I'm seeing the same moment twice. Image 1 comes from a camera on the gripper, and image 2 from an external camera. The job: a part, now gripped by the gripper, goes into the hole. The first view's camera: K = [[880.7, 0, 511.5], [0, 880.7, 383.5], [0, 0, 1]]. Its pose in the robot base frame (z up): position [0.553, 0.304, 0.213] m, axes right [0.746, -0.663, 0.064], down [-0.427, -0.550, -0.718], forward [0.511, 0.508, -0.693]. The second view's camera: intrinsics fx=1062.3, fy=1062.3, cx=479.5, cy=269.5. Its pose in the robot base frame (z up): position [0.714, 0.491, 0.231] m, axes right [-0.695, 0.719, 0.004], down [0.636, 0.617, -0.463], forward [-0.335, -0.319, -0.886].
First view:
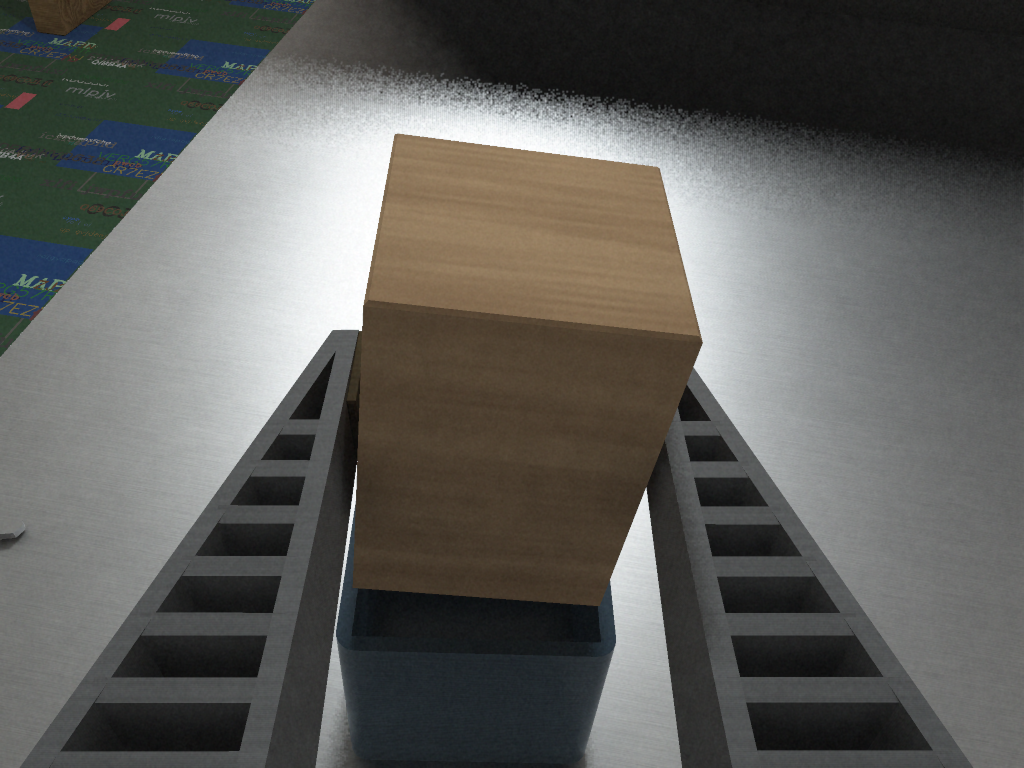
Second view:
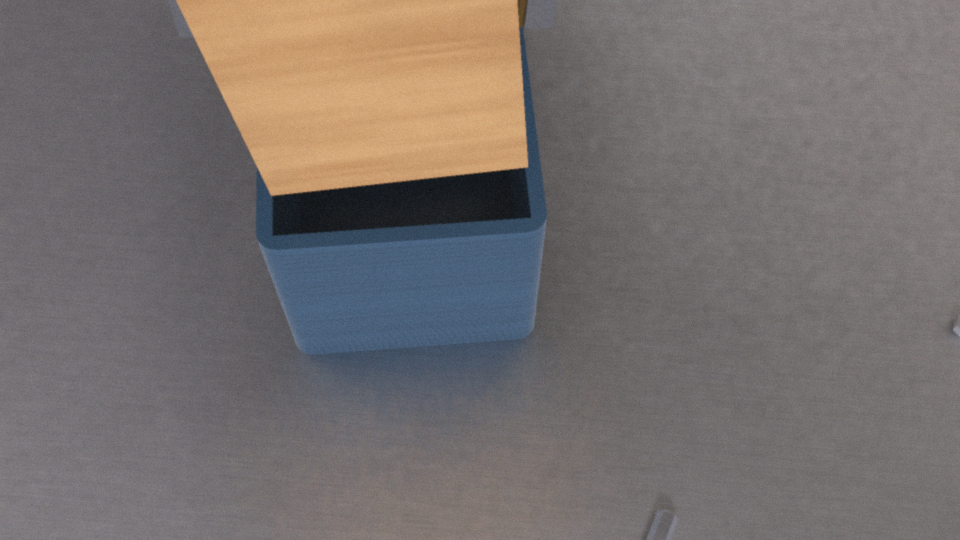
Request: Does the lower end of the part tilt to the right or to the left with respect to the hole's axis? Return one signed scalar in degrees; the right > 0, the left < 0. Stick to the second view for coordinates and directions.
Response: 4.6
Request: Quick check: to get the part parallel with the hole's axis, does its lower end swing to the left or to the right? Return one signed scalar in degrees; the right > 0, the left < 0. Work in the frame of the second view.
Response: -4.6
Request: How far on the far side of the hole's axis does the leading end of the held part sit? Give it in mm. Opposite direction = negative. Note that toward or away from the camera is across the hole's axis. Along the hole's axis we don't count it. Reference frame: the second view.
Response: 0.3
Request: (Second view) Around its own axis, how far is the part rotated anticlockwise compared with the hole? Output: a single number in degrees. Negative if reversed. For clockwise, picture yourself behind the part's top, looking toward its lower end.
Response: -0.1
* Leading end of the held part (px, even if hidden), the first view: (479, 501)
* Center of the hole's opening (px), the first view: (479, 536)
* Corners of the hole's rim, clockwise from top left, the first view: (377, 448), (584, 455), (600, 642), (351, 635)
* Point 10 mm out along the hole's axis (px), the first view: (481, 509)
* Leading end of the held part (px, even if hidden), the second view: (393, 79)
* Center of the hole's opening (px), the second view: (396, 120)
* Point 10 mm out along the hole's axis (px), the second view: (393, 91)
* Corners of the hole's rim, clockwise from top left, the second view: (274, 32), (506, 18), (531, 217), (272, 235)
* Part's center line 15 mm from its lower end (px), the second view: (381, 29)
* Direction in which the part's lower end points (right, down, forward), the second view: [0.08, 0.45, 0.89]
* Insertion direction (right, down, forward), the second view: [0.00, 0.46, 0.89]
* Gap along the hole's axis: 13.2 mm
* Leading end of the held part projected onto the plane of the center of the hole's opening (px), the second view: (398, 119)
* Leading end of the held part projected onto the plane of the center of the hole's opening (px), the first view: (477, 538)
